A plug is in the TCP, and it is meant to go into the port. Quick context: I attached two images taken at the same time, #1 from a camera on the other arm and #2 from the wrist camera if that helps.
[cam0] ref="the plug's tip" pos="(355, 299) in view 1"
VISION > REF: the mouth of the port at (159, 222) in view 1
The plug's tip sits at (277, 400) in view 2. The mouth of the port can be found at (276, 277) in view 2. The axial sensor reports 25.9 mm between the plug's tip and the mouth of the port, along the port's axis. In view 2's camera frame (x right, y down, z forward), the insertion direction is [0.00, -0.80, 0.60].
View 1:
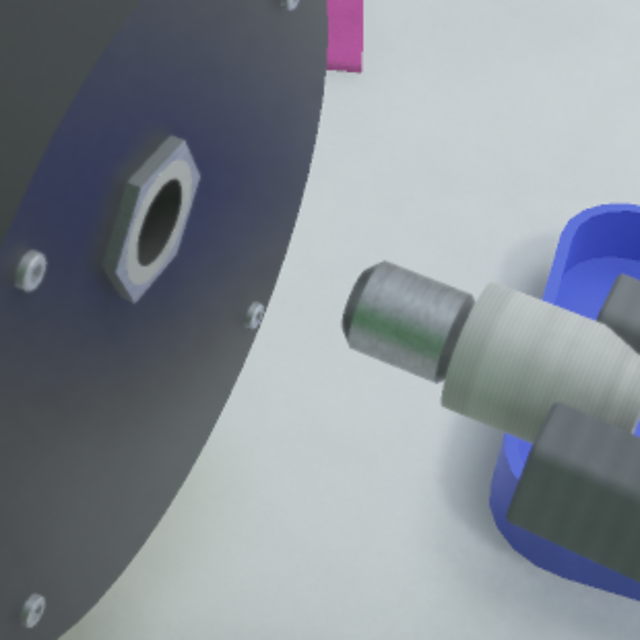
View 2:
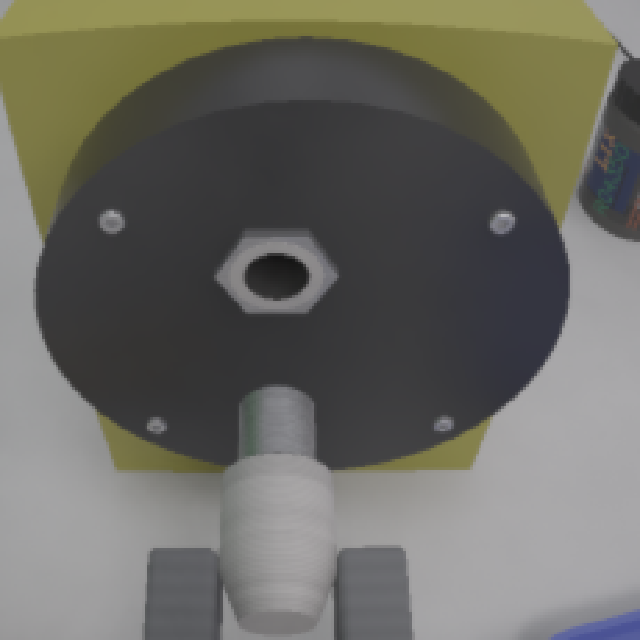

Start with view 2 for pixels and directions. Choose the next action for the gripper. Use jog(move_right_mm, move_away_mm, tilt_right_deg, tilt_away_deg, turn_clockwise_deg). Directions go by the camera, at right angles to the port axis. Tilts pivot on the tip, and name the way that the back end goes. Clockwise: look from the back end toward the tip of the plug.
jog(0.0, 0.0, 0, 0, 0)
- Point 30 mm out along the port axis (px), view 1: (387, 312)
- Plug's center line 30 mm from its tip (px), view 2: (277, 591)
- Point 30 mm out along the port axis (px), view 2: (277, 423)
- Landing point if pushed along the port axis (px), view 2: (276, 276)
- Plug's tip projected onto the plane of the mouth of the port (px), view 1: (159, 222)
